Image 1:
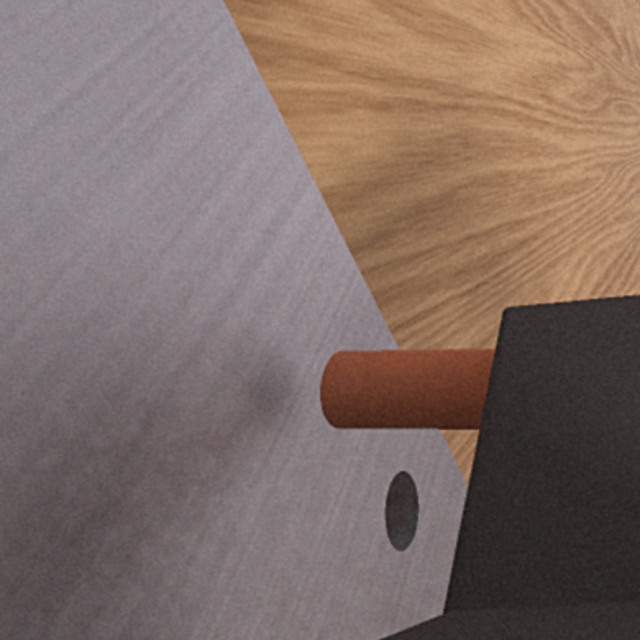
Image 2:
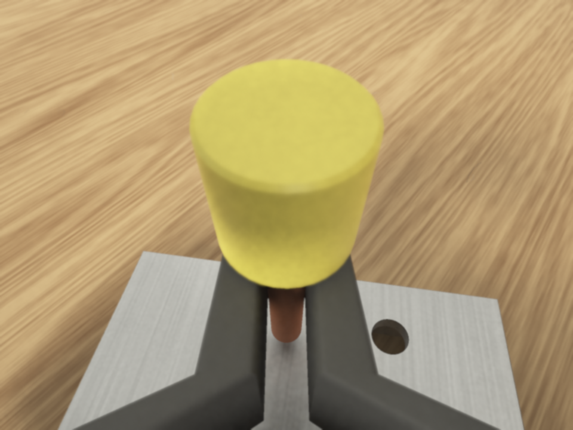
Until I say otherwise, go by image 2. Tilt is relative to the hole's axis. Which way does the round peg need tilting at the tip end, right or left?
Right
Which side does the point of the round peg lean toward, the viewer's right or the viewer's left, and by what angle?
The viewer's left, 2°
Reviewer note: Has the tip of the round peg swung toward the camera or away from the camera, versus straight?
The tip has swung 5° away from the camera.
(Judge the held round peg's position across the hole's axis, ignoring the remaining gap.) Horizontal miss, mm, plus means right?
-21 mm
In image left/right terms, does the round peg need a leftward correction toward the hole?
No
